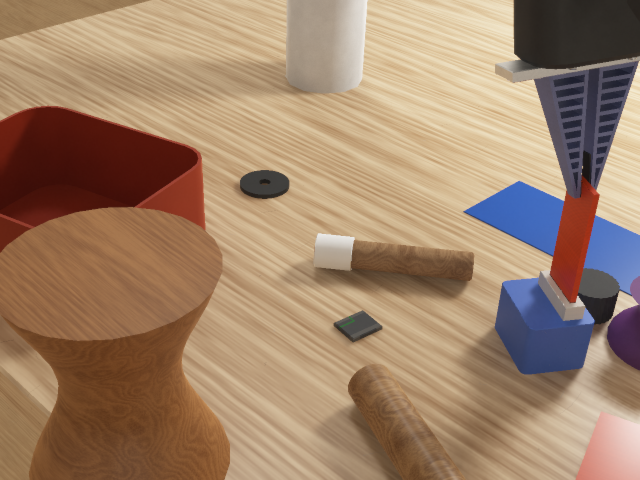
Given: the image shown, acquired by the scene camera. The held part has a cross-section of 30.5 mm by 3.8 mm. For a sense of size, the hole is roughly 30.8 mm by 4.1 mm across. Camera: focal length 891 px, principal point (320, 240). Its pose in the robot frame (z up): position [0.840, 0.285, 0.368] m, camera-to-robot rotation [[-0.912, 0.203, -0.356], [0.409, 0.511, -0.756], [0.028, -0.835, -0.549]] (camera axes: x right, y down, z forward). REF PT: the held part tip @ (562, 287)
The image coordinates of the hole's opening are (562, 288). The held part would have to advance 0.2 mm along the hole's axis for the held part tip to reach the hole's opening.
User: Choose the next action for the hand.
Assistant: It's lined up and straight, so push it straight in.

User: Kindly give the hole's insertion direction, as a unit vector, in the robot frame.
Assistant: [0.00, 0.00, -1.00]

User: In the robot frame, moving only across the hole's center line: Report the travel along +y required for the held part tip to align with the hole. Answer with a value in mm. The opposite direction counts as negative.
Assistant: -0.1

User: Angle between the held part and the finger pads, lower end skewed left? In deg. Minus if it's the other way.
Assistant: 5

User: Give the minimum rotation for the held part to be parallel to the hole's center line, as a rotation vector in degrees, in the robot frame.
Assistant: [0, 0, 0]
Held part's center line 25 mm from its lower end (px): (569, 254)
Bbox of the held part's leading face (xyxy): [549, 273, 575, 302]
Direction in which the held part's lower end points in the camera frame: [-0.02, 0.84, 0.55]
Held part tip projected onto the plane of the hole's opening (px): (562, 288)
